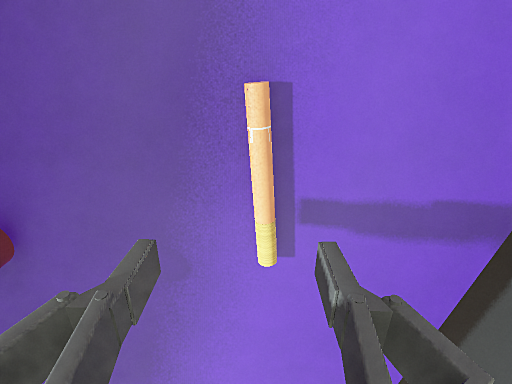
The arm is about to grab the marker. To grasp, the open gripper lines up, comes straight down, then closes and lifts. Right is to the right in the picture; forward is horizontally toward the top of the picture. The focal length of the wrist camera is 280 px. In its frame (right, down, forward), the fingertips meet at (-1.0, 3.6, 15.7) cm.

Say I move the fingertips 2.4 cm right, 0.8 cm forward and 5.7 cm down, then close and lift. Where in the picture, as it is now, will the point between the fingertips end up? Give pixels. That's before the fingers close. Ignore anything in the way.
(274, 199)

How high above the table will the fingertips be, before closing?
1.5 cm

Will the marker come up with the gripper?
No

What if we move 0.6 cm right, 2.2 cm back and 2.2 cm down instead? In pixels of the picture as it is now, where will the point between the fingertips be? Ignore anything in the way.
(249, 264)

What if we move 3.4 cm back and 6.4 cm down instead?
(243, 241)

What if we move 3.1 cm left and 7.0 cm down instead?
(203, 201)

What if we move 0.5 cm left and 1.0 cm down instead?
(230, 246)

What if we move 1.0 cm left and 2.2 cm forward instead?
(217, 222)

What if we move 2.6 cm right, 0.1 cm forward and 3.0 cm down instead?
(280, 227)

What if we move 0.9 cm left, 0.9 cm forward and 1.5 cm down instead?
(223, 228)

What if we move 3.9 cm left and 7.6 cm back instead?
(182, 348)
